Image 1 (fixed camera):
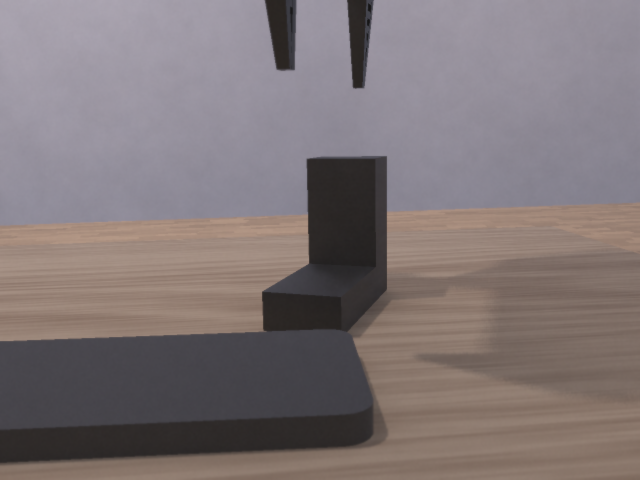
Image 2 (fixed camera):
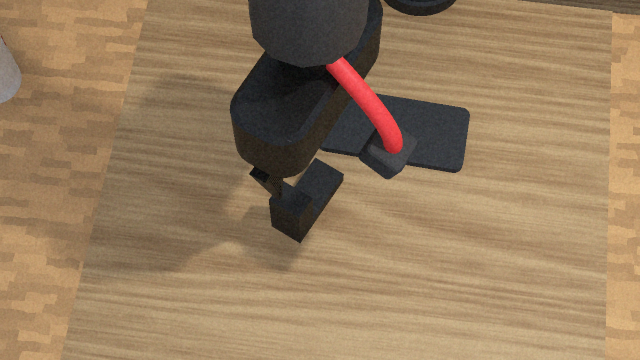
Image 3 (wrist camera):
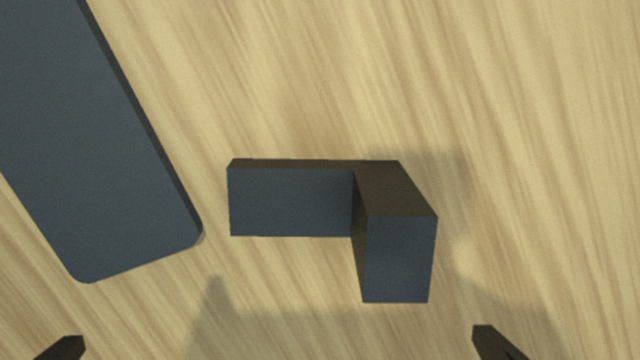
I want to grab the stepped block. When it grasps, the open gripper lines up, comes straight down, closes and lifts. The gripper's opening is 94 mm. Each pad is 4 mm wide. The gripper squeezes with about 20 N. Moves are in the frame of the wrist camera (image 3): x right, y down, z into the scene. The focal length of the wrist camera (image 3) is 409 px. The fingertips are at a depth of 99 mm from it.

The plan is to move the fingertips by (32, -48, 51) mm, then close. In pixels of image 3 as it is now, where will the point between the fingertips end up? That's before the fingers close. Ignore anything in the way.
(379, 152)

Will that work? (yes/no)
no

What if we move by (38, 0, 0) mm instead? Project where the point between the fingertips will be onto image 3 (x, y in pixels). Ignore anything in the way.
(434, 336)

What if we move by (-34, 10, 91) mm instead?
(224, 283)

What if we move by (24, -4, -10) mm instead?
(384, 334)

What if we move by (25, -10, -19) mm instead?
(394, 325)
